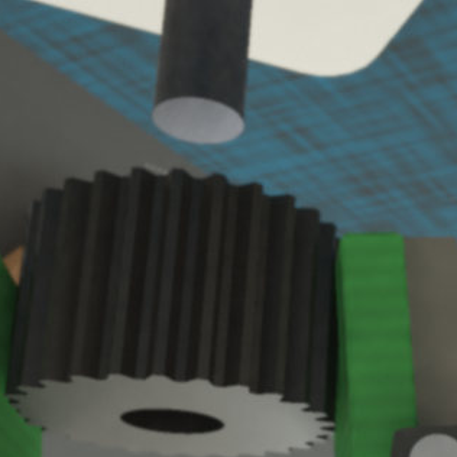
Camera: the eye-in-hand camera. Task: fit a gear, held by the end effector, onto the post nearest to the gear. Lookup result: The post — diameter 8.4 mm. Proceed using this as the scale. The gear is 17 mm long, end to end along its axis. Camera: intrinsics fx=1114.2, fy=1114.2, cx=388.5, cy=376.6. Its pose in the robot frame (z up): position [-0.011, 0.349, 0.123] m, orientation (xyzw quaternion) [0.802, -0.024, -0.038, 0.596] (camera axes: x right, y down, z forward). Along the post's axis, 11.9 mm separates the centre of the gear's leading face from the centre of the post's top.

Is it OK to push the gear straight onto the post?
Yes. It's lined up and straight, so push it straight on.

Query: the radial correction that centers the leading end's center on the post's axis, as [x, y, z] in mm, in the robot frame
[-0.2, 0.0, 0.0]
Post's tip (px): x=198, y=121
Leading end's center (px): x=189, y=239
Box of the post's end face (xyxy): [152, 97, 243, 143]
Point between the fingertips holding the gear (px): x=179, y=283
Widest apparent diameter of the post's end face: 92 px
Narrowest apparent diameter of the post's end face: 44 px
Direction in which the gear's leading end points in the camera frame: [0.03, -0.96, 0.29]
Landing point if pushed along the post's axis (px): x=200, y=121
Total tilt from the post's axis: 0.0°
